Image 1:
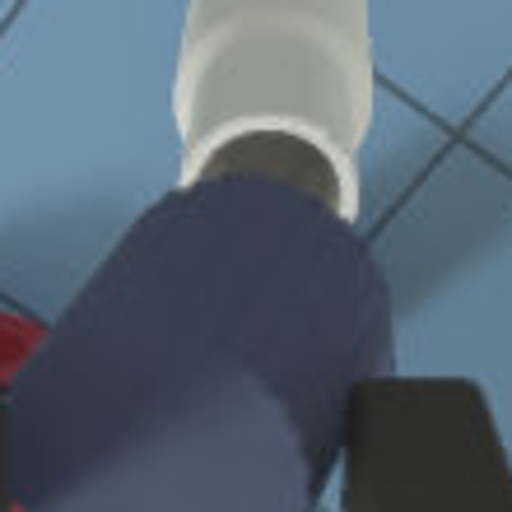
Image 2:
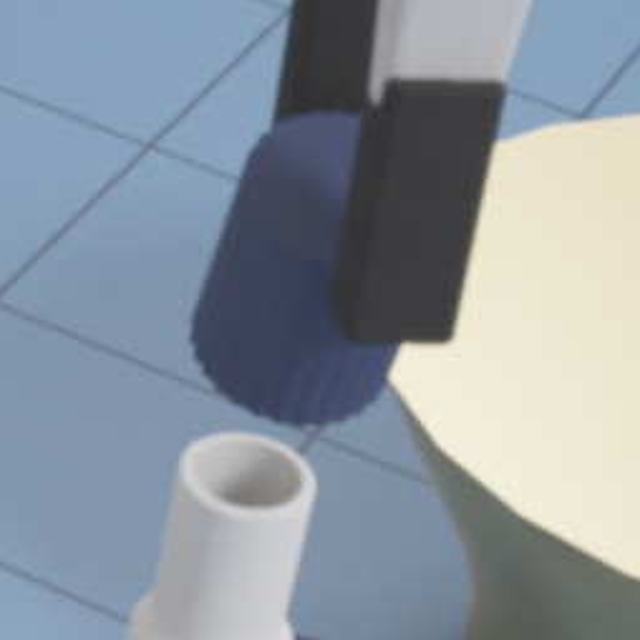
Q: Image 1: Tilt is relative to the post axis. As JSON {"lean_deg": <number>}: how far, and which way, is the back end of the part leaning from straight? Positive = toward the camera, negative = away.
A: {"lean_deg": -2}

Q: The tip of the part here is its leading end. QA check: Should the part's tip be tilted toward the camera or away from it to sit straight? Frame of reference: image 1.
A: The tip should be tilted 2° away from the camera.

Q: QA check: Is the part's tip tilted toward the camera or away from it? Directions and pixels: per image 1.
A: The tip is tilted 2° toward the camera.

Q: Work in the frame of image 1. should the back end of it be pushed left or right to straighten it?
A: right

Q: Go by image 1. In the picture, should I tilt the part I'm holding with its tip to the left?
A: Yes

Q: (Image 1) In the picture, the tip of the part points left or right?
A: right

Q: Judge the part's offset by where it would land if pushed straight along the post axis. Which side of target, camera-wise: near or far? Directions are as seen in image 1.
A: Far.

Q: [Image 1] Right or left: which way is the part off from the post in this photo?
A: It's off to the left.
